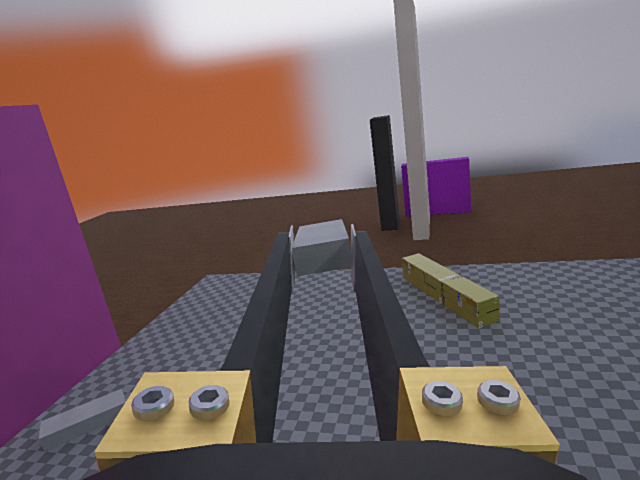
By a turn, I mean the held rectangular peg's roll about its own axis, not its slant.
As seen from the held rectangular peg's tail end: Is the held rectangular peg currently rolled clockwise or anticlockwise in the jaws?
anticlockwise
